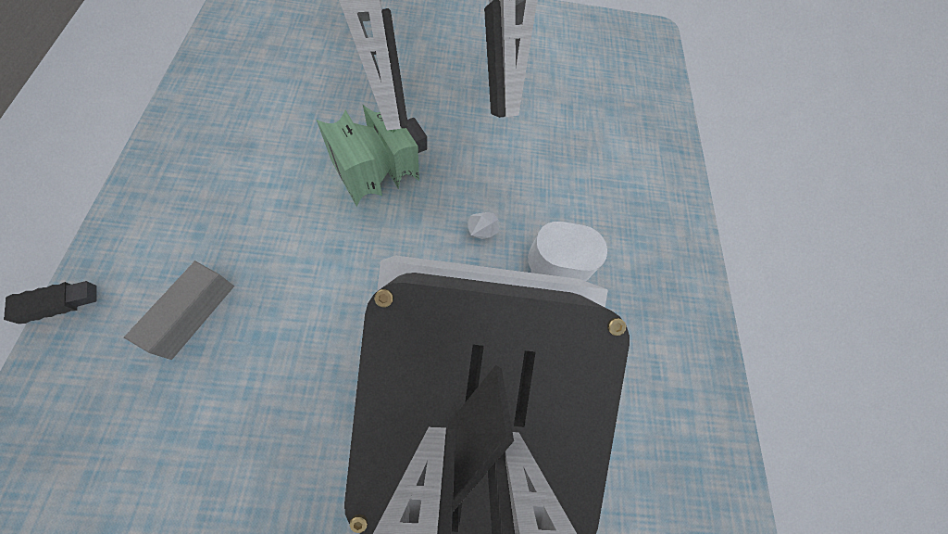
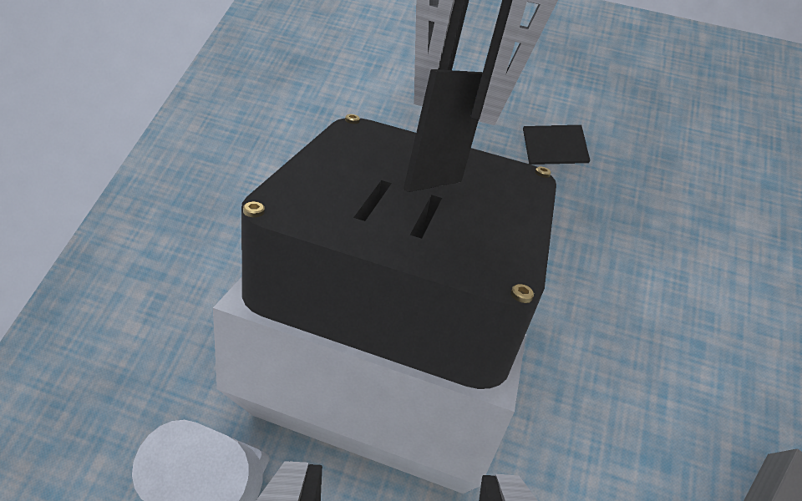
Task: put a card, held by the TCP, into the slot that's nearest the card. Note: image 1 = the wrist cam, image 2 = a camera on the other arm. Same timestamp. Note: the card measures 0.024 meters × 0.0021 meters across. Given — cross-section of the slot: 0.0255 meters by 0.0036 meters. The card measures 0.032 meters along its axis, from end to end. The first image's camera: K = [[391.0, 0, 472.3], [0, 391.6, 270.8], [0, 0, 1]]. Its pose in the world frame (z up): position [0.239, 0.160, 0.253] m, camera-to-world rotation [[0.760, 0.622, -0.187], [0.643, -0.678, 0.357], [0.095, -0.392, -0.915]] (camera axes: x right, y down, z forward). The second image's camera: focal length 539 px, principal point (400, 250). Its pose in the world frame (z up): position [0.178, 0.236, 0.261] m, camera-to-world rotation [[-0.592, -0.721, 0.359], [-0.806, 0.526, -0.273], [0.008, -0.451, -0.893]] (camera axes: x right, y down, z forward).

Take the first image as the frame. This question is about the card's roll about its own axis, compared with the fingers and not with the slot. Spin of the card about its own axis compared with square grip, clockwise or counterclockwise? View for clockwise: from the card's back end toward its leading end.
Clockwise
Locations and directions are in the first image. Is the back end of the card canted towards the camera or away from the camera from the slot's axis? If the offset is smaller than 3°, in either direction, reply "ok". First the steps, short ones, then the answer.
If it were straight, the card would be seen about 23° from end-on
It's seen about 32° from end-on
Its back end leans 32 - 23 = 9° away from the camera, so its leading end points towards the camera
=> Away
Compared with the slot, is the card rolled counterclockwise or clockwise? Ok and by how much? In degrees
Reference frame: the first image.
28° clockwise
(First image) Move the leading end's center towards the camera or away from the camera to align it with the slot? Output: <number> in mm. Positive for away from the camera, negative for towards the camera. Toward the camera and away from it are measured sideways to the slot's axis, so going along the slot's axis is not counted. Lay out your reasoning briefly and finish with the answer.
The first image: leading end at (474, 396), slot at (473, 383)
The second image: leading end at (433, 185), slot at (426, 215)
Let g be the gap along the axis, d the offset away from the first image's camera, and s the offset to the right in the first image
s ≈ 0.0 mm
In the first image it looks 3.7 mm out along the axis: 0.37 g + 0.93 d = 3.7
In the second image it looks 8.7 mm out along the axis: 0.86 g + 0.51 d - 0.05 s = 8.7
Solving: g = 10.2 mm, d = -0.1 mm
=> 0.1
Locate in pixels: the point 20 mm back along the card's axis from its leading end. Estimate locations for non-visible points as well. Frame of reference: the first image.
(475, 441)
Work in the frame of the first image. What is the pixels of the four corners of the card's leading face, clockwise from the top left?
(495, 364), (501, 368), (453, 426), (448, 423)
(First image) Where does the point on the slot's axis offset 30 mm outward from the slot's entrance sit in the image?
(477, 429)
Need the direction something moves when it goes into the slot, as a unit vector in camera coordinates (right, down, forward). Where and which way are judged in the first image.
[-0.04, -0.10, 0.99]
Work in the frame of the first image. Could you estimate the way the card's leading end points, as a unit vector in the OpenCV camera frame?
[-0.01, -0.25, 0.97]
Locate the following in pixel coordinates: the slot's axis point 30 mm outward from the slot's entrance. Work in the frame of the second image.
(448, 120)
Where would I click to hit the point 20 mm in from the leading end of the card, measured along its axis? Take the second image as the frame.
(451, 117)
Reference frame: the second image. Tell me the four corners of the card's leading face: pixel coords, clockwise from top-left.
(403, 189), (456, 179), (461, 182), (408, 192)
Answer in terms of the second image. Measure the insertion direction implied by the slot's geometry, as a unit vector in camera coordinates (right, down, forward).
[-0.16, 0.80, 0.58]
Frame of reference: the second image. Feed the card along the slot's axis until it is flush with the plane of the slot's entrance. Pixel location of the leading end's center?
(427, 215)
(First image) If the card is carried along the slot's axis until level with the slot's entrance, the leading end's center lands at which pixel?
(473, 383)
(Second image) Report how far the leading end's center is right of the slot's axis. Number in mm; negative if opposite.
0.0
